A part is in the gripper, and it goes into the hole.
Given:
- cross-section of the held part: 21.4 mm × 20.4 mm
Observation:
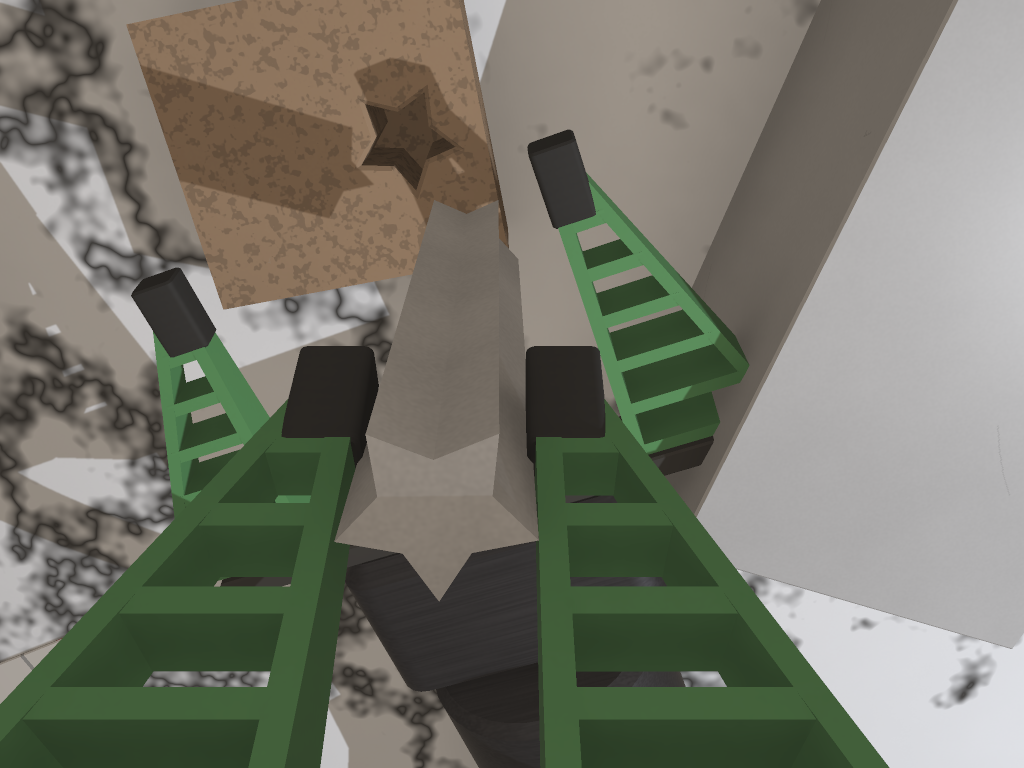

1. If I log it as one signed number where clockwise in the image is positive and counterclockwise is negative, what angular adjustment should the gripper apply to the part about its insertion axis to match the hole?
-10.7°
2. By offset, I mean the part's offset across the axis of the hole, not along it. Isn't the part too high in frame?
No
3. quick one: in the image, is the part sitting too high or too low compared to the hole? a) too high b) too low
b
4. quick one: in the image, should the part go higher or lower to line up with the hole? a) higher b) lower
a
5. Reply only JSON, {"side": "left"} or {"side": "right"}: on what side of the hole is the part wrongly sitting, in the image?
{"side": "right"}
